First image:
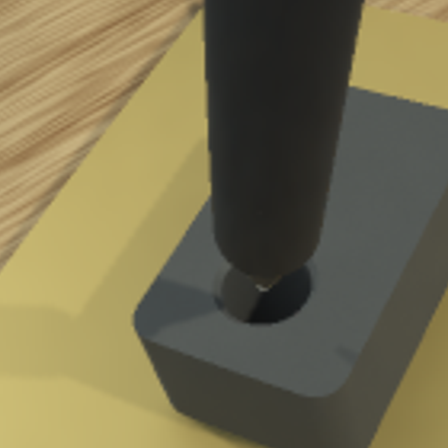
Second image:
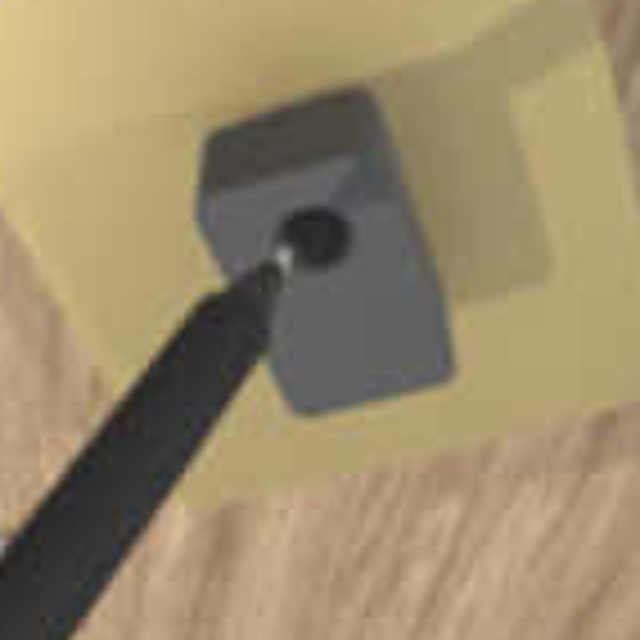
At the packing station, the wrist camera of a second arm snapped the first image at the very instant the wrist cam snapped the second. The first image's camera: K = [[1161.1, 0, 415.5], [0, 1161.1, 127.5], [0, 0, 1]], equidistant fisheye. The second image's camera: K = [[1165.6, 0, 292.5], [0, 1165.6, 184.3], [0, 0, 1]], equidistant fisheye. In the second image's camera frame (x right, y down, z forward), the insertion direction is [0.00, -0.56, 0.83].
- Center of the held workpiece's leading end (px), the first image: (263, 287)
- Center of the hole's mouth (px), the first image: (265, 282)
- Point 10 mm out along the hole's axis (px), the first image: (252, 241)
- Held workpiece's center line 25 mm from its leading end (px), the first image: (267, 222)
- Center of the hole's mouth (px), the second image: (315, 242)
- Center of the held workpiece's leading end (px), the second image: (286, 250)
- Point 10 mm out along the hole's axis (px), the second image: (316, 277)
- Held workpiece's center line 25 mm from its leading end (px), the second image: (228, 331)
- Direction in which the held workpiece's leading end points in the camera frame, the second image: [0.36, -0.46, 0.81]
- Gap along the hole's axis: 6.7 mm
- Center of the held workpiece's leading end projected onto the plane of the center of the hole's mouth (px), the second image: (287, 227)
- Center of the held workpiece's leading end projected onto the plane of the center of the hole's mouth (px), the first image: (272, 314)

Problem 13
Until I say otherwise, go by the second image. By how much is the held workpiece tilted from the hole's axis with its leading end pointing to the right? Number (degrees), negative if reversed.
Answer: 20.9

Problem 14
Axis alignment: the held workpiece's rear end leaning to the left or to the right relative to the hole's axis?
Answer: Left

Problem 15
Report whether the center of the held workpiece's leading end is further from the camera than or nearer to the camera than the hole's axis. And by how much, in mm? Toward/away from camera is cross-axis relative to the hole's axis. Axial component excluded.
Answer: Nearer, 3.3 mm

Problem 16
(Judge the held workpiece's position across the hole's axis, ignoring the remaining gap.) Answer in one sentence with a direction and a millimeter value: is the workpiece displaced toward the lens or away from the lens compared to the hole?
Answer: It is displaced 3.3 mm toward the lens.

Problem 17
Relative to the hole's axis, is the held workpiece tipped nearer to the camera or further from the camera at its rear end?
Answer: Nearer

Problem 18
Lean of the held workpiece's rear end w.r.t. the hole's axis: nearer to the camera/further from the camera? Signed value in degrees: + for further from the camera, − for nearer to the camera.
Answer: -4.7

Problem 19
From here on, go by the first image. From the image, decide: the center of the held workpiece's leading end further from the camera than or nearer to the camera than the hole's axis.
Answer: Nearer

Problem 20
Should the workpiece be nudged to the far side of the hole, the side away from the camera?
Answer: Yes

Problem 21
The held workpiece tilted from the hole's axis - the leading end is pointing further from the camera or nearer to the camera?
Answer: Further
